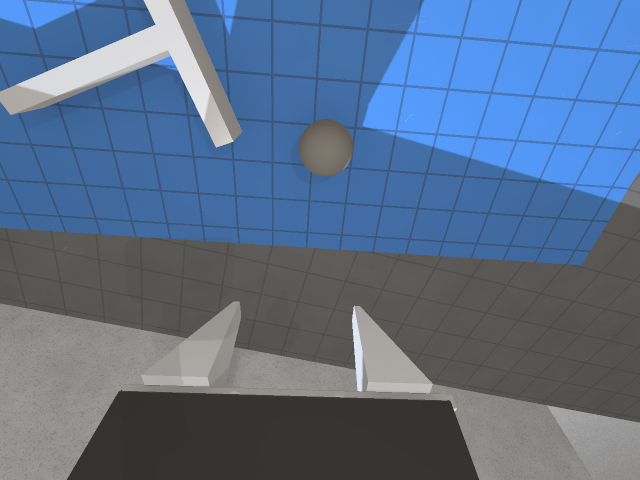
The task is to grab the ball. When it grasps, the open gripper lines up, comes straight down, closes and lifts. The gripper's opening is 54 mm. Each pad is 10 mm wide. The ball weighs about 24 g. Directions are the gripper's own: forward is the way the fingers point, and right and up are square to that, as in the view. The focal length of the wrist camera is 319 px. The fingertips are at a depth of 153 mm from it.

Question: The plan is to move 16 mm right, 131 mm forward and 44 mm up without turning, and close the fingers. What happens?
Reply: It's held firmly, and lifts cleanly.

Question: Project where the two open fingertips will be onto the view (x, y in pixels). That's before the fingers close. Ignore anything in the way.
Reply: (294, 145) and (364, 148)

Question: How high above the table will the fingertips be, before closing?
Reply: 24 mm

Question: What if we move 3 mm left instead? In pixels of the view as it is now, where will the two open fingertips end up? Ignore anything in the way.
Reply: (235, 308) and (347, 312)

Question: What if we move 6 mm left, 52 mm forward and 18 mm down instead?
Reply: (251, 273) and (334, 276)

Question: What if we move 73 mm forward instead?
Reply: (263, 232) and (343, 236)

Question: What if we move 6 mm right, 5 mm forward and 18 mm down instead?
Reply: (257, 327) and (360, 330)
